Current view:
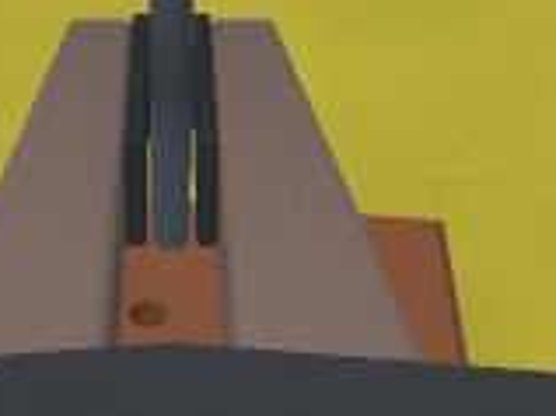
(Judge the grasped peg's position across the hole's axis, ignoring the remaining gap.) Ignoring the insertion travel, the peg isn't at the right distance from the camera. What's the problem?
It's too close to the camera.
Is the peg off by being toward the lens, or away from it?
Toward the lens, 3.2 mm.
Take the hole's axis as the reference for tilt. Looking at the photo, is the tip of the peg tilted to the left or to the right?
To the right.
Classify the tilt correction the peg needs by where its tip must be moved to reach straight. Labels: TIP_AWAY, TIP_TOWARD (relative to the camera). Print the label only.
TIP_TOWARD
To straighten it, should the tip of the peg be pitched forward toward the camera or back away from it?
The tip should be pitched forward toward the camera.
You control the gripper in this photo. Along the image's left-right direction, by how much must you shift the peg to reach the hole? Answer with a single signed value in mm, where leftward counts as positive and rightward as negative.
+1.7 mm
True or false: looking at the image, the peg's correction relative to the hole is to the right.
False
